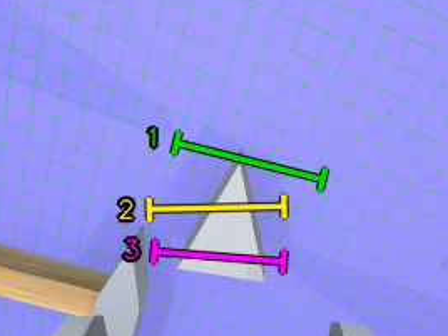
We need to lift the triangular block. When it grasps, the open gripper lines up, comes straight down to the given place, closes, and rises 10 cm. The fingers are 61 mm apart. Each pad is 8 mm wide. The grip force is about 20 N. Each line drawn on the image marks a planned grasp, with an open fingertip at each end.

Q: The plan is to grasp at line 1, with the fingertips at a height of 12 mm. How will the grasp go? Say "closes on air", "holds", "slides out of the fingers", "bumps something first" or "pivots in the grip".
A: holds
